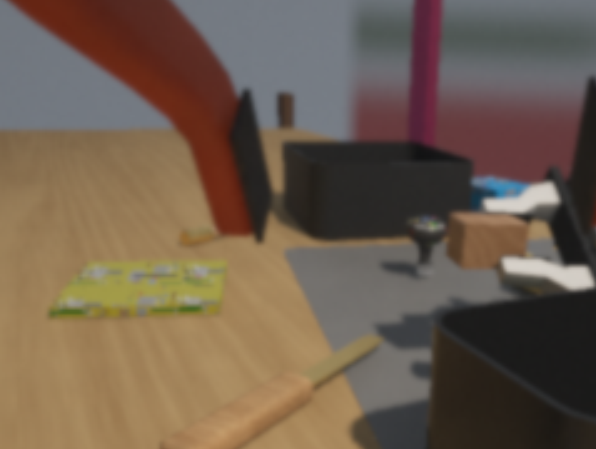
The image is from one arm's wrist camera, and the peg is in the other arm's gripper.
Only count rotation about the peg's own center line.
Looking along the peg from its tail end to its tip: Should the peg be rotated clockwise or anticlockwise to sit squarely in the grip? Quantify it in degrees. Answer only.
31° anticlockwise
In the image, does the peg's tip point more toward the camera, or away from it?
Toward
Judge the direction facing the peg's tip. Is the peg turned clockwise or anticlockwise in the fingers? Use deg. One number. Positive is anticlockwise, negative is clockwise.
31
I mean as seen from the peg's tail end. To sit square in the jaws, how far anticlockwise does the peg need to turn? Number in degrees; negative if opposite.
31
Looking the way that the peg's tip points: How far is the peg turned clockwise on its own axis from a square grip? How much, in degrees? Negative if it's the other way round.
31
